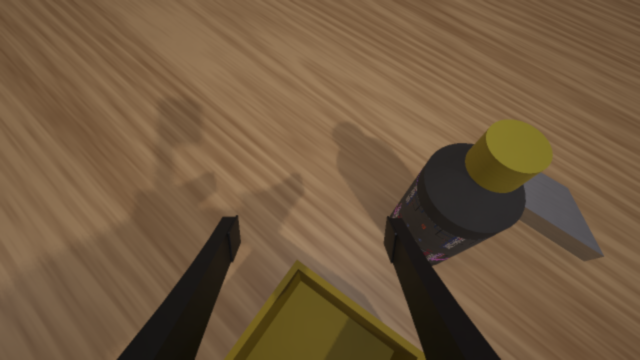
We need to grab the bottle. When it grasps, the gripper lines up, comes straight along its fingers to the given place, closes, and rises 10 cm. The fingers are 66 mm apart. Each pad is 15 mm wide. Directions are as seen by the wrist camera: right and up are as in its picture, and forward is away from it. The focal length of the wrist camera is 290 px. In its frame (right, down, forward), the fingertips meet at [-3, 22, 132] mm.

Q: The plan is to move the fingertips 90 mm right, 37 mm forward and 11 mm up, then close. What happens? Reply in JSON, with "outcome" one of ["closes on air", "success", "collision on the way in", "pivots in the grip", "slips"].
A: {"outcome": "success"}

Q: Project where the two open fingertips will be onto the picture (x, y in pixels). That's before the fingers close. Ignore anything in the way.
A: [412, 200] and [524, 201]

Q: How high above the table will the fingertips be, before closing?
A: 79 mm

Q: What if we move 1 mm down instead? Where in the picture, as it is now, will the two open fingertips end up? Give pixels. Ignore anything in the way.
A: [239, 231] and [385, 232]

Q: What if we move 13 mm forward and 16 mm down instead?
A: [247, 256] and [379, 257]

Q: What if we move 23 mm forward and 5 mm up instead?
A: [251, 212] and [375, 213]

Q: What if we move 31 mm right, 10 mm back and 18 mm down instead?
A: [306, 275] and [463, 275]

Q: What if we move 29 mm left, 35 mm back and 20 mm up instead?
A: [123, 186] and [322, 189]

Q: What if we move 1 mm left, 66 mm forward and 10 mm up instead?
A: [265, 198] and [362, 199]

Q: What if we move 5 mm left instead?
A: [229, 228] and [375, 230]

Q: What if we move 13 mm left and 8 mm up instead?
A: [210, 211] and [356, 212]
